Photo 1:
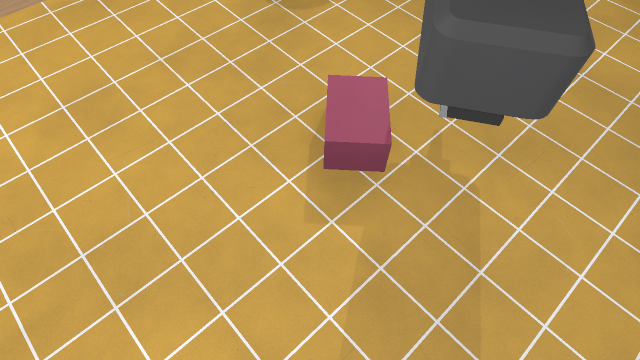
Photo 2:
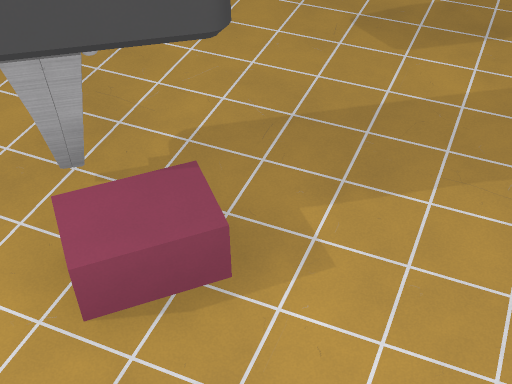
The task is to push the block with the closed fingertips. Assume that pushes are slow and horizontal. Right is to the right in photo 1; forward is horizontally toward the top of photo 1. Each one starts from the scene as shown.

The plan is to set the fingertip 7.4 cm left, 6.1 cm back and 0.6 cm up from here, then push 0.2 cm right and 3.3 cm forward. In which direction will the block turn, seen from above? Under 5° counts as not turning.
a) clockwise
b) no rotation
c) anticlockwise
a

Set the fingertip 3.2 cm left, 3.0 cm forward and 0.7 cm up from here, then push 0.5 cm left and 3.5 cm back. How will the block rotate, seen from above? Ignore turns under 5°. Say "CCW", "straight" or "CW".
CW

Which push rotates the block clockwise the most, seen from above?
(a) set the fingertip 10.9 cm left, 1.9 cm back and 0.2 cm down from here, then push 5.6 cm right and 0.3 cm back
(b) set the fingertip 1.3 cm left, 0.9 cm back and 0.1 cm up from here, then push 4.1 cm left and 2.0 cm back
(b)

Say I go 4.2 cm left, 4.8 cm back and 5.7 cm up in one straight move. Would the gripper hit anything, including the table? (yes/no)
no

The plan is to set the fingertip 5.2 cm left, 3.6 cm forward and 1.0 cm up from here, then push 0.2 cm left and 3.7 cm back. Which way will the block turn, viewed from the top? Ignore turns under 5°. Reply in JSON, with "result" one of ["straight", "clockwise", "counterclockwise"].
{"result": "straight"}
